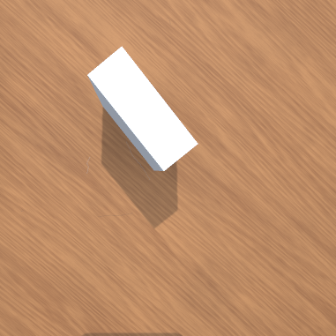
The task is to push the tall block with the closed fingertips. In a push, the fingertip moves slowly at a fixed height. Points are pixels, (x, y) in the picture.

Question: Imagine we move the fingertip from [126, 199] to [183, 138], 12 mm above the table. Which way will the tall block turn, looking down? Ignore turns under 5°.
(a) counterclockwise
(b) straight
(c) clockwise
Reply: a
